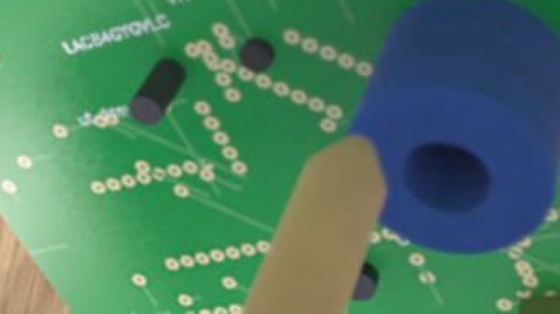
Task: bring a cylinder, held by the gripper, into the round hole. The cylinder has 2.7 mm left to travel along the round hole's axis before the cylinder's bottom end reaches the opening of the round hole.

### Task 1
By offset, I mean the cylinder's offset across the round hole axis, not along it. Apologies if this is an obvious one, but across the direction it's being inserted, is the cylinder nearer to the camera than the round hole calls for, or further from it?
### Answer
nearer

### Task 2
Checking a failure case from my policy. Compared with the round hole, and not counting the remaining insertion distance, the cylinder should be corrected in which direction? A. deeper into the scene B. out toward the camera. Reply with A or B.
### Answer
A
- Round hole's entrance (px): [446, 177]
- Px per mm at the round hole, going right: 13.4
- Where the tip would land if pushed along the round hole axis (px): [367, 123]
